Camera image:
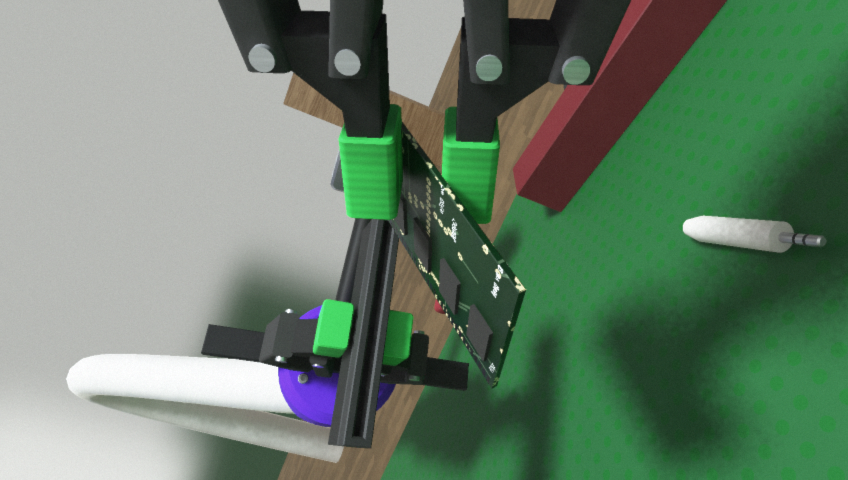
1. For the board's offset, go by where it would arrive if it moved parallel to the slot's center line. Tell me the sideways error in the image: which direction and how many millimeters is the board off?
Right, 2 mm
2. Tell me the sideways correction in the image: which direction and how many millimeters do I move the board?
Left, 2 mm
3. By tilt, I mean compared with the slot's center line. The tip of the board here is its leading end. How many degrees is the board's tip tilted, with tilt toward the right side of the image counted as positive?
21°
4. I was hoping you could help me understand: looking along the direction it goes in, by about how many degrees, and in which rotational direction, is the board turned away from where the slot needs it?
31° counterclockwise
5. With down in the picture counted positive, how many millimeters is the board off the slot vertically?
-5 mm
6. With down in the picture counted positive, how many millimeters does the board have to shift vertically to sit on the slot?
5 mm
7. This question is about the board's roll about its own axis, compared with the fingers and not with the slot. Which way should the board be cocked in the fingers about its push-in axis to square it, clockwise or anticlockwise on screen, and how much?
clockwise, 31°
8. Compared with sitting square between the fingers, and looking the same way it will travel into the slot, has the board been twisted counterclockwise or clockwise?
counterclockwise
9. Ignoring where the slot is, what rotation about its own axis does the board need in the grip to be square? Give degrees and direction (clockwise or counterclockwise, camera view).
31° clockwise
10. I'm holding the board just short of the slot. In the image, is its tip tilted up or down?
Down
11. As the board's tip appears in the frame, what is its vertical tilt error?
Tip tilted down
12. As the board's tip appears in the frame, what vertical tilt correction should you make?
Tip tilted up
